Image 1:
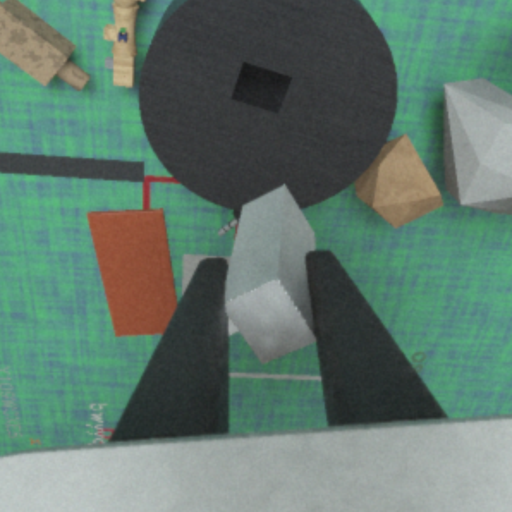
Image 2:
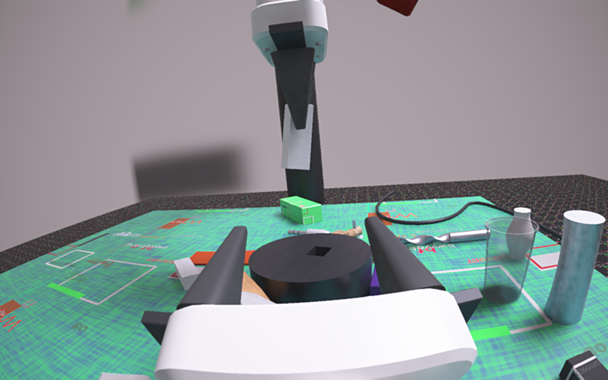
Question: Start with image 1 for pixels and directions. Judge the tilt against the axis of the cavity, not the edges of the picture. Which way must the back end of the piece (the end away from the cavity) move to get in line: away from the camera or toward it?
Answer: Away from the camera
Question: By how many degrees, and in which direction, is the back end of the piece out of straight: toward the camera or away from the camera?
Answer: 9°, toward the camera
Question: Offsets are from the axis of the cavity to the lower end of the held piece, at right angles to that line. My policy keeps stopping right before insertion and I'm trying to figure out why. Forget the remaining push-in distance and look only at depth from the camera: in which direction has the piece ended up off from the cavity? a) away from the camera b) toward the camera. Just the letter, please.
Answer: a
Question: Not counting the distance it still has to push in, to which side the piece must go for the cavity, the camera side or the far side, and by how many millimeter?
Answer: To the camera side, 13.4 mm.
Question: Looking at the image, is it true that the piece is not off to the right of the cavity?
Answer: No
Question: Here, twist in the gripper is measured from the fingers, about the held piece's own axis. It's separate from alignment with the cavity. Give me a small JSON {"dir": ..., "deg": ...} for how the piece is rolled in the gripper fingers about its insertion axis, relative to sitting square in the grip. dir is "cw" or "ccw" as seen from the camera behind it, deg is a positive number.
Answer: {"dir": "ccw", "deg": 27}
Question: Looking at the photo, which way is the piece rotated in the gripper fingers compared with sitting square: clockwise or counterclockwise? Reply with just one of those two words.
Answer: counterclockwise
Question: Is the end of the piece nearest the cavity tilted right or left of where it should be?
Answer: right
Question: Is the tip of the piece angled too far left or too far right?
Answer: Too far right
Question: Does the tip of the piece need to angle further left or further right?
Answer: Further left
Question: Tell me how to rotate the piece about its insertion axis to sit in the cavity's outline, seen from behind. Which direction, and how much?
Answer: Counterclockwise, 40 degrees
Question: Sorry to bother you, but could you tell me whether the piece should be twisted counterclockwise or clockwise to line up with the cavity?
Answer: Counterclockwise
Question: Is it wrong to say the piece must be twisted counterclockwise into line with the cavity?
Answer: No
